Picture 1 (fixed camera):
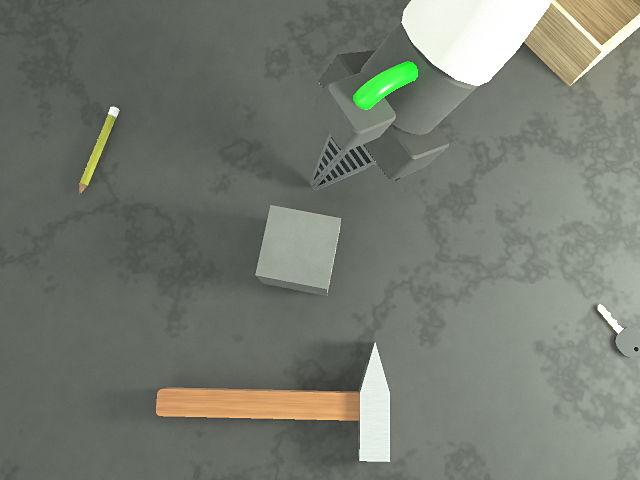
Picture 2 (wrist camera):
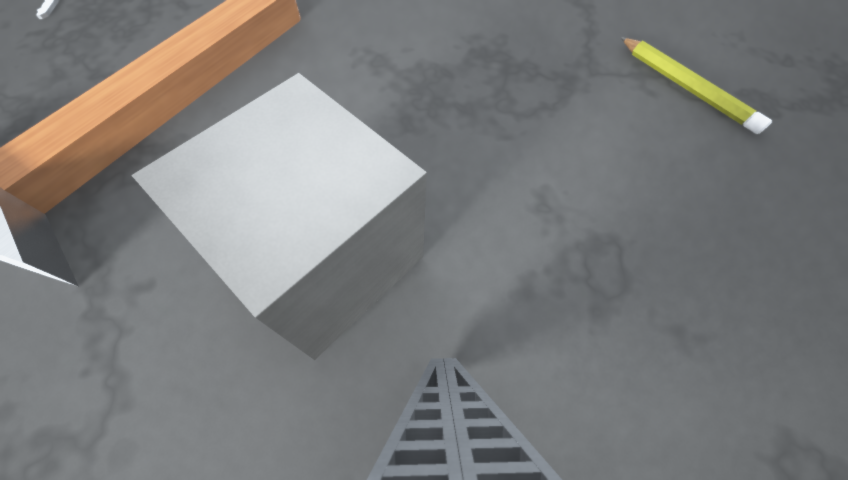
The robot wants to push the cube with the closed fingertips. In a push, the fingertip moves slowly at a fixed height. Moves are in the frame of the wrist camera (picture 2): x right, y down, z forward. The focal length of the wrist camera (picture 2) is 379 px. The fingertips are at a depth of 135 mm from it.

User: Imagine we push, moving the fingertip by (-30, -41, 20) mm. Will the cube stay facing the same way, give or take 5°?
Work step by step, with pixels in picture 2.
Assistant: The push goes from (443, 370) to (367, 254).
In picture 2, it goes mostly up.
The center of mass is at (307, 224). Projected to the push's height, it's at (321, 251).
The push's line passes right of the center of mass.
Pushing up, right of the center of mass, turns it counterclockwise.
Answer: No
